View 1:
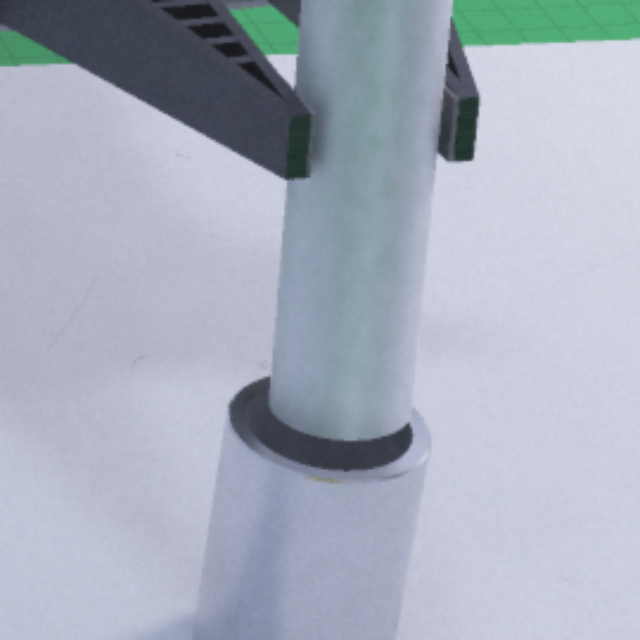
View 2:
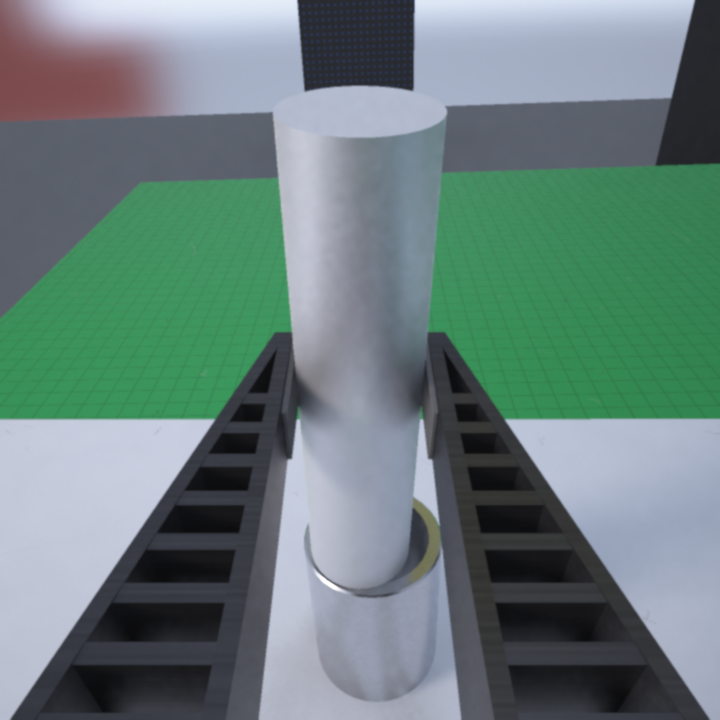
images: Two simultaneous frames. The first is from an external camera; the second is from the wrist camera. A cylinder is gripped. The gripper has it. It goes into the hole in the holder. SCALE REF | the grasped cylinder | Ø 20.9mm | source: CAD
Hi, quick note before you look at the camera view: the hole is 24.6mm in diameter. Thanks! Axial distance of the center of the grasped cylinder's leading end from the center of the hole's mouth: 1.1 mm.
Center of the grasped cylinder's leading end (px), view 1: (340, 406)
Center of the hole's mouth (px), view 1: (329, 424)
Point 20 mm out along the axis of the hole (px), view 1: (349, 309)
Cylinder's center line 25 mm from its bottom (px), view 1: (353, 255)
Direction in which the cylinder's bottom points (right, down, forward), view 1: [0.00, 0.89, 0.45]
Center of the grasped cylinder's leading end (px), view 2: (360, 543)
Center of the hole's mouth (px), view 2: (372, 535)
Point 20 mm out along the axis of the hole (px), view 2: (370, 469)
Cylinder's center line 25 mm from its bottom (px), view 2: (360, 465)
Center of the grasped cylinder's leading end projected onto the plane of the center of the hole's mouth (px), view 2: (360, 547)
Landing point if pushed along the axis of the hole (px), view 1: (338, 412)
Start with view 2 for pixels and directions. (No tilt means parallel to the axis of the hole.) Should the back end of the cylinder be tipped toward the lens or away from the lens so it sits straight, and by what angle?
Away from the lens, 5°
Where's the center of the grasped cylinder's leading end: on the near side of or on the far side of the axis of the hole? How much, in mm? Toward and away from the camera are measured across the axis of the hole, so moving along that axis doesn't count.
Near side, 3 mm
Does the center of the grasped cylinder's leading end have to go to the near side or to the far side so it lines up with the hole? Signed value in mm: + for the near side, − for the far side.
-3
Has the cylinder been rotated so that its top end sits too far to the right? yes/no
yes
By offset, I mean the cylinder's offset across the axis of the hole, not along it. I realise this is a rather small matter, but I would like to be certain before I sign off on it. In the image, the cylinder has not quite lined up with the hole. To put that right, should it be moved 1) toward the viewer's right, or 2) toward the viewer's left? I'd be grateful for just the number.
1
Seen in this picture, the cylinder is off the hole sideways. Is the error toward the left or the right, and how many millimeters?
Toward the left, 3 mm
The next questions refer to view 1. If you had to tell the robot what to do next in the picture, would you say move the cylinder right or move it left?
I'd say move it left.
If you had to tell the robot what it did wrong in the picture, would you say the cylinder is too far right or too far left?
I'd say it's too far right.
